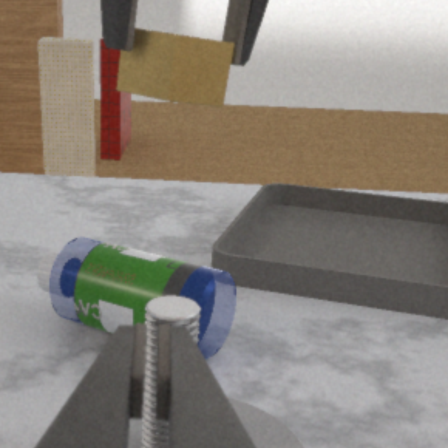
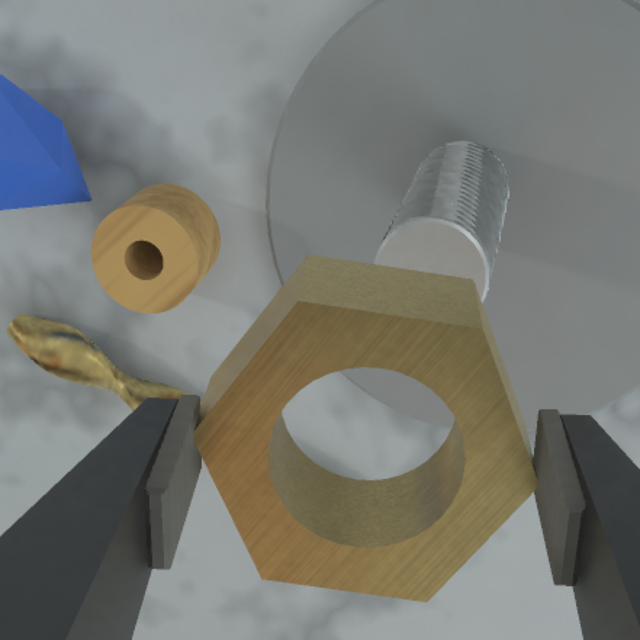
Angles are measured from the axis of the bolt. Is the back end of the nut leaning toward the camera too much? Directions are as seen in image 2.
Yes

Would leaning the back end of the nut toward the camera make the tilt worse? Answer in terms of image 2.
Yes

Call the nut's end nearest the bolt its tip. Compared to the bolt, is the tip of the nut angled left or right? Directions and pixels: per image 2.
Left.

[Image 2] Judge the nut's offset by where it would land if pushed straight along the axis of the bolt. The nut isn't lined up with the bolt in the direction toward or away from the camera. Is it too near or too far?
Too near

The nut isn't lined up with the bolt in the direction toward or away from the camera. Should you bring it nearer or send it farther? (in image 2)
Farther
